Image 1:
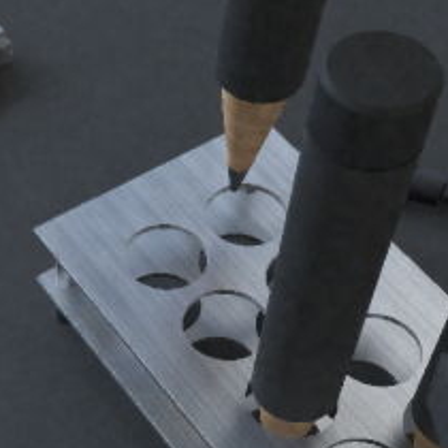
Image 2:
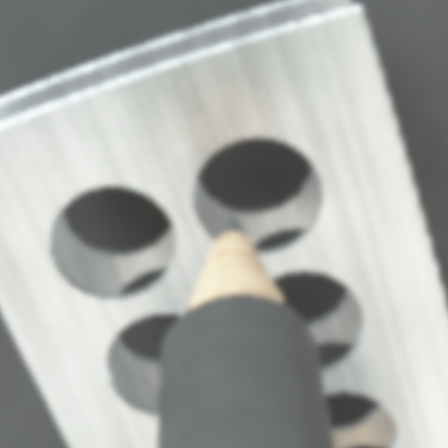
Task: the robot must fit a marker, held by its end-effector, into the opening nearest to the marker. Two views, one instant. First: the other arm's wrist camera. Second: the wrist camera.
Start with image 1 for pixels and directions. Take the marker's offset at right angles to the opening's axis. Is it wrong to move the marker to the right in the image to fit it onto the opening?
No
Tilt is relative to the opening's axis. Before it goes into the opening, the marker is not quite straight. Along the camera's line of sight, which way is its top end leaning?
Toward the camera
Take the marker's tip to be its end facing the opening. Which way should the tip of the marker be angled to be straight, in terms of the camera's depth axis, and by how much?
Toward the camera, 4°
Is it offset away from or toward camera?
Toward
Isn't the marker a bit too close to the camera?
Yes
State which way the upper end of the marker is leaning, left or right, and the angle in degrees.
Right, 2 degrees
